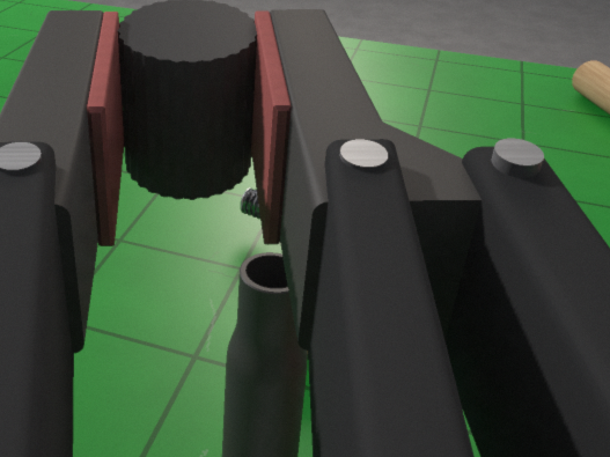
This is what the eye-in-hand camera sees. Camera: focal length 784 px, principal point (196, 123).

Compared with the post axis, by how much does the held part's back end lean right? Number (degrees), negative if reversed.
0
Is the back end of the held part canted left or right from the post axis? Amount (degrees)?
0 degrees
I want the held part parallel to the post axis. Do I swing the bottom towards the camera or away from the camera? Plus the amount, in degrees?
7 degrees towards
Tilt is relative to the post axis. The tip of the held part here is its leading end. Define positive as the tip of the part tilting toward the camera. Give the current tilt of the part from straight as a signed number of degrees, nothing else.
-7
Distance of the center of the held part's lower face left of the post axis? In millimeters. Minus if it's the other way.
15.4
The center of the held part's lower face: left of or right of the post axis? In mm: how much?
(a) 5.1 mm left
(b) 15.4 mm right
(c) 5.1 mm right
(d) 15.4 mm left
d
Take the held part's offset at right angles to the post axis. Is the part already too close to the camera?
Yes
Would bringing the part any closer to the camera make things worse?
Yes
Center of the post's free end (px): (273, 271)
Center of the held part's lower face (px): (188, 160)
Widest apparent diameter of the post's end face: 68 px
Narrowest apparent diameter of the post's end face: 40 px
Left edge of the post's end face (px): (239, 269)
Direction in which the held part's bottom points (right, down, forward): [-0.01, 0.83, 0.55]
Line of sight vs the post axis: 53 degrees
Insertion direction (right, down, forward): [-0.02, 0.90, 0.44]
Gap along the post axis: 33.3 mm
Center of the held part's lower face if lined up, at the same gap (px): (284, 114)
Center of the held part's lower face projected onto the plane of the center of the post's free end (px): (185, 329)
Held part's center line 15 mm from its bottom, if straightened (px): (189, 69)
